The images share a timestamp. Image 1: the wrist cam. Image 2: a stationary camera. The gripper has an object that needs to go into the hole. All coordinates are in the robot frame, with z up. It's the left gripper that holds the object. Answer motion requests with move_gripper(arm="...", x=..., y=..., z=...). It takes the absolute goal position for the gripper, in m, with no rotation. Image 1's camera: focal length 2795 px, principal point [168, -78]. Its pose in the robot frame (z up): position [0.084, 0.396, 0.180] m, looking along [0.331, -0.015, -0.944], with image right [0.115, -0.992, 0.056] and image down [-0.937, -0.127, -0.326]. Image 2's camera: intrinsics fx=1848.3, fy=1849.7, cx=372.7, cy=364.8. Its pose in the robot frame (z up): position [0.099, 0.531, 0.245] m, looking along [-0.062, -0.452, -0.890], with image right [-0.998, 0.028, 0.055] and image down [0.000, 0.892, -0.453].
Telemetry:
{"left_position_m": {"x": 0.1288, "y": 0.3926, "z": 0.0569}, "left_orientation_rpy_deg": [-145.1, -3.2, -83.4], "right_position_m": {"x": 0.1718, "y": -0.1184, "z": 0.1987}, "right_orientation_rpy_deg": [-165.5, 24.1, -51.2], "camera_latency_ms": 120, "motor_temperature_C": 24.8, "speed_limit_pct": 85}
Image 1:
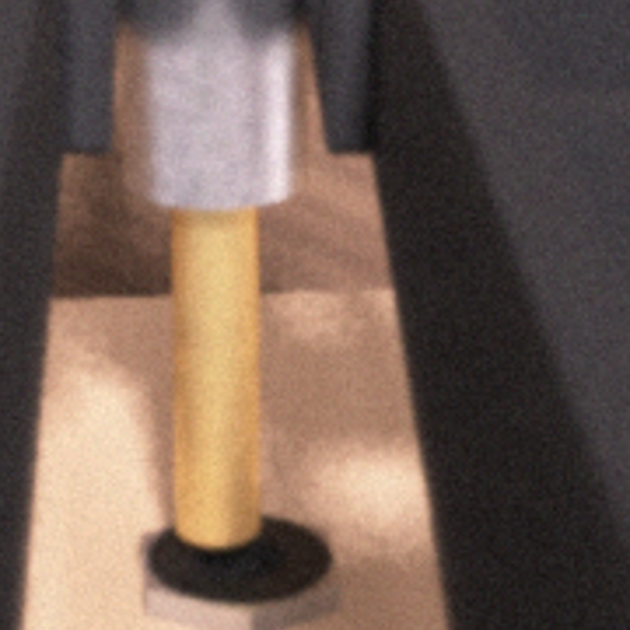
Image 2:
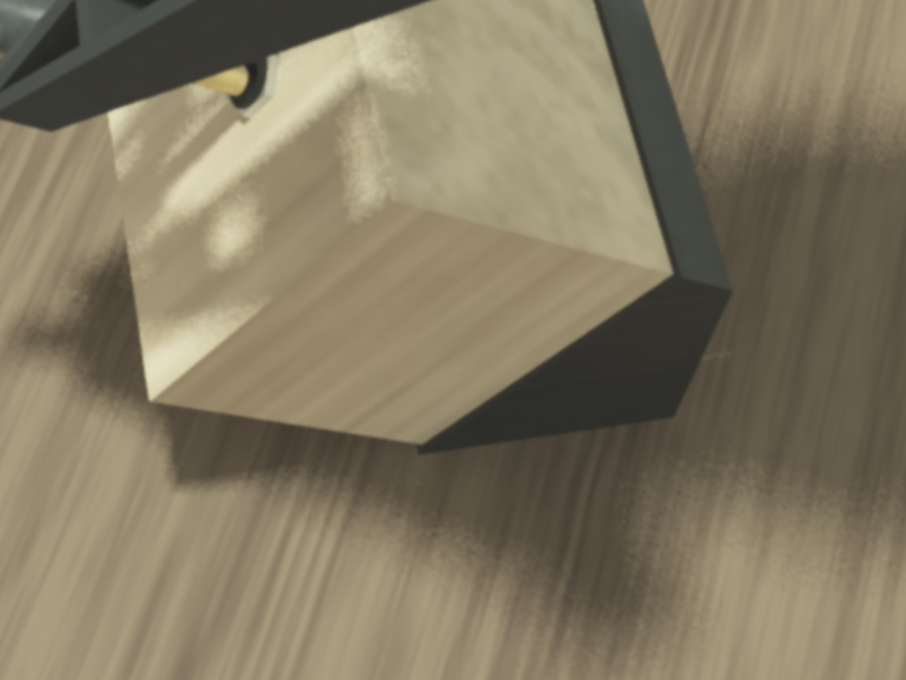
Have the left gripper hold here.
move_gripper(arm="left", x=0.1288, y=0.3926, z=0.0569)
